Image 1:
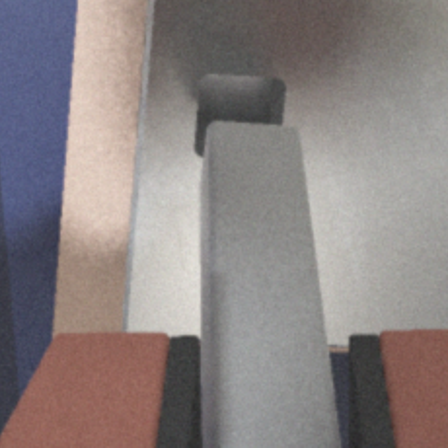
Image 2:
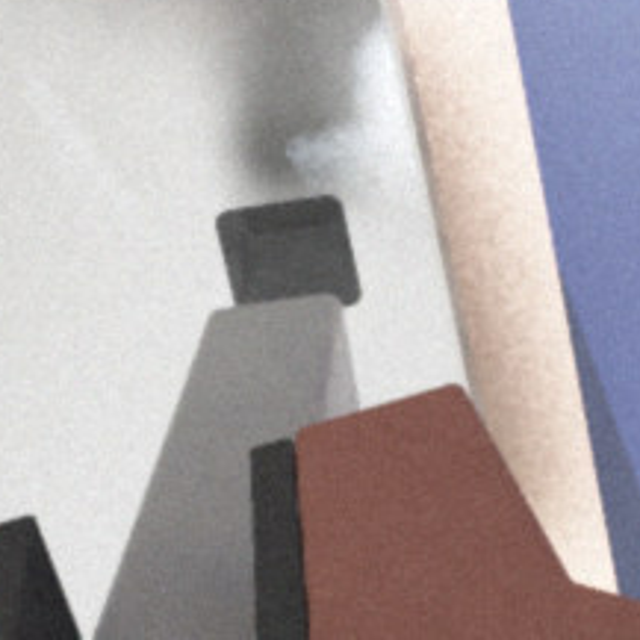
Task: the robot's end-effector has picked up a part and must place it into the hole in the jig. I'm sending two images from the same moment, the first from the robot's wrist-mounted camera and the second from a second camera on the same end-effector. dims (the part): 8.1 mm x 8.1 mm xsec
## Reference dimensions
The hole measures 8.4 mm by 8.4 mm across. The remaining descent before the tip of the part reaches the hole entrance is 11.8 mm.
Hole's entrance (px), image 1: (240, 118)
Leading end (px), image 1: (249, 162)
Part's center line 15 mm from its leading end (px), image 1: (257, 282)
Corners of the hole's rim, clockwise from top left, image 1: (200, 73), (287, 78), (279, 162), (193, 157)
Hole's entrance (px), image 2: (288, 258)
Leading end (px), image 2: (283, 369)
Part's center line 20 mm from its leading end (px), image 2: (252, 509)
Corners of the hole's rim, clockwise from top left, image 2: (211, 212), (340, 192), (365, 304), (238, 323)
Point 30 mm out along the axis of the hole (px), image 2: (273, 588)
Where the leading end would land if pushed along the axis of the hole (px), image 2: (288, 258)
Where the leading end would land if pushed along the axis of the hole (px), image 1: (240, 118)
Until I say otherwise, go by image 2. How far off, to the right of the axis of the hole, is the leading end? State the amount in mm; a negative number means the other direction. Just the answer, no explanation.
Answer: 0.0
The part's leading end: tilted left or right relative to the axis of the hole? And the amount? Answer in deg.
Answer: Right, 3°
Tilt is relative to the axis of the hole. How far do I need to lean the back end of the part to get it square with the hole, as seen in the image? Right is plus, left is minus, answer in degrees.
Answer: 3°
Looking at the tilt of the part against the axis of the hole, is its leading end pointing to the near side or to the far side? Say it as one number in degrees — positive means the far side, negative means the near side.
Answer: +16
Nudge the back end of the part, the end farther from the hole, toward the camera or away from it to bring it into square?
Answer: Away from it
